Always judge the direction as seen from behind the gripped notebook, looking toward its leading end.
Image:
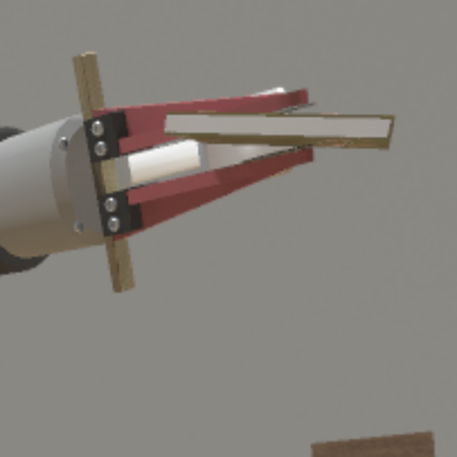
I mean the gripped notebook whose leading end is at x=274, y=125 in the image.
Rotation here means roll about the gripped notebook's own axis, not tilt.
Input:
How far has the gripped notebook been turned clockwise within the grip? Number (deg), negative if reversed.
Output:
-16

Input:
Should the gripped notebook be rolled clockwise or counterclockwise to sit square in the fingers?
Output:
Clockwise

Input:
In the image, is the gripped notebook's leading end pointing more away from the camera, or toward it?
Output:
Toward
